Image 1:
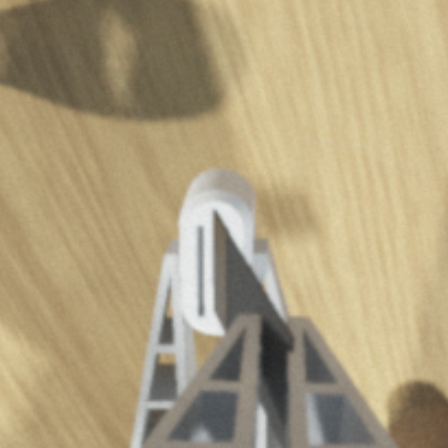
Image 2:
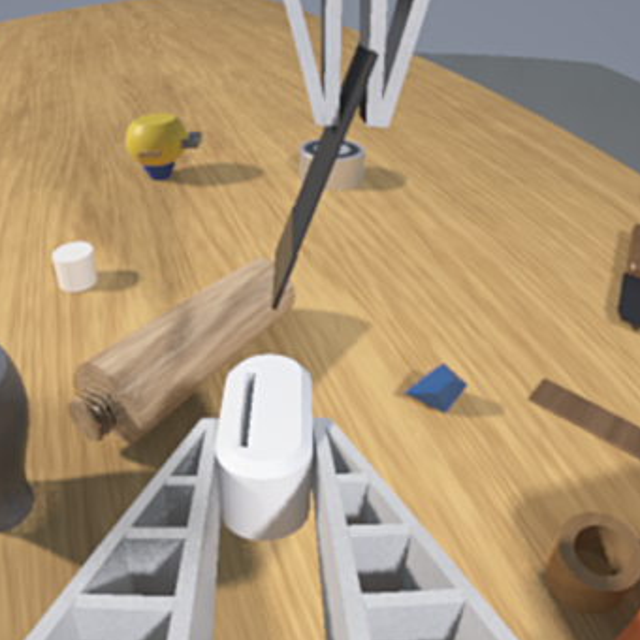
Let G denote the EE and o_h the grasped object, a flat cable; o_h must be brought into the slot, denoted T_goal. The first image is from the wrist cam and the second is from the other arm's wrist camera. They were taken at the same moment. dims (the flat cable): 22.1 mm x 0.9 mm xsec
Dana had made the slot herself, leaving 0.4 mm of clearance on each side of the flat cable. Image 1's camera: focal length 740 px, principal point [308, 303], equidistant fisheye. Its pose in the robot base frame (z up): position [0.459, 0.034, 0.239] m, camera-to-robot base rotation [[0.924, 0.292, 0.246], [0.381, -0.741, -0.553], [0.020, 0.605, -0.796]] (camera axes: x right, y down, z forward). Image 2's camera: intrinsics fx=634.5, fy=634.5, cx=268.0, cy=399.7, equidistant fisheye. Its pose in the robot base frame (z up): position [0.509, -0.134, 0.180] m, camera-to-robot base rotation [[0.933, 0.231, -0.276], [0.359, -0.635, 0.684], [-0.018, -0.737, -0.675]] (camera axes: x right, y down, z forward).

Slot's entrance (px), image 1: [200, 273]
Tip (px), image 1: [214, 261]
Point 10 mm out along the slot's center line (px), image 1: [195, 294]
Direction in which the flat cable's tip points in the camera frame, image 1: [-0.36, -0.52, 0.78]
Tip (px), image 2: [275, 278]
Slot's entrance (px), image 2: [247, 404]
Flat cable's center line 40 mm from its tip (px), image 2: [361, 62]
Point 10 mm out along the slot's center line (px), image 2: [245, 355]
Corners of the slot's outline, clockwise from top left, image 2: [247, 370], [255, 370], [247, 446], [237, 446]
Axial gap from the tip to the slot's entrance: 18 mm
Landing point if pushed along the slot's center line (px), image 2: [276, 368]
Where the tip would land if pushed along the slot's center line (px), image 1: [221, 223]

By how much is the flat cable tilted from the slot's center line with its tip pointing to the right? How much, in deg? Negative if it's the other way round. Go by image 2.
-19

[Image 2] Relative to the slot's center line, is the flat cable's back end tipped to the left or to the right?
Right

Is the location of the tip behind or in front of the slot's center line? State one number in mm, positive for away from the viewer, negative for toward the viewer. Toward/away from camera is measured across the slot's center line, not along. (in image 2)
+12

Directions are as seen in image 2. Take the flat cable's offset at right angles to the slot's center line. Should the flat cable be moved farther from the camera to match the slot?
No

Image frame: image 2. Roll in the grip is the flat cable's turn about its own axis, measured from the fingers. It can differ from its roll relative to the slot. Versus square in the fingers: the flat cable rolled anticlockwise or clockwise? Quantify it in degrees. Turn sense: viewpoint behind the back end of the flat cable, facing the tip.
Clockwise, 1°

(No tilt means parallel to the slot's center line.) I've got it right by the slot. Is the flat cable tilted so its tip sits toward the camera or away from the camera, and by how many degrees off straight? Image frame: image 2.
Tip away from the camera, 4°

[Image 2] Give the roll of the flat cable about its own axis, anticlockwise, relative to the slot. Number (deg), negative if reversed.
+1

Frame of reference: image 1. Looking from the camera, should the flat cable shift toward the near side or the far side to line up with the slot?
Far side

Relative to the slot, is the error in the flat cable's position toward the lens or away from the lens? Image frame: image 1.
Toward the lens
